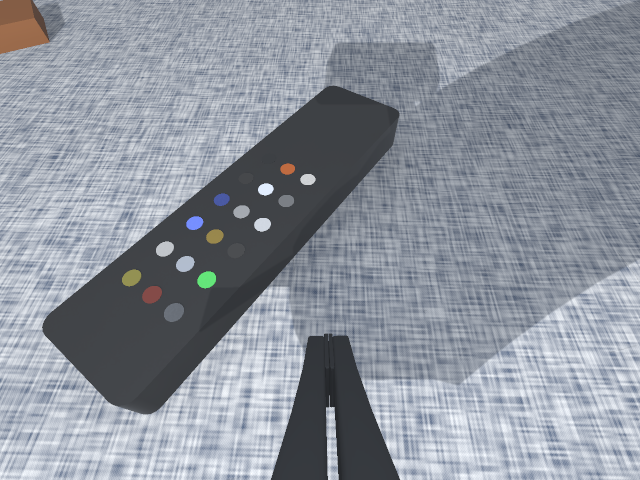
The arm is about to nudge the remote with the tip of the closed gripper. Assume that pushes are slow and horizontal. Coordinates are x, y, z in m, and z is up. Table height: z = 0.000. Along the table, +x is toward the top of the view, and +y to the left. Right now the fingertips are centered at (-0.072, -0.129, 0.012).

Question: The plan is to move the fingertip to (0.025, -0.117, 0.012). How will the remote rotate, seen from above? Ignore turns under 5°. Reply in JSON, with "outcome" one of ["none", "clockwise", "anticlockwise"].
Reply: {"outcome": "anticlockwise"}

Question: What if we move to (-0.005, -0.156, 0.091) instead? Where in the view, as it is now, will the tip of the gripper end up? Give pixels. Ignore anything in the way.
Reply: (429, 17)
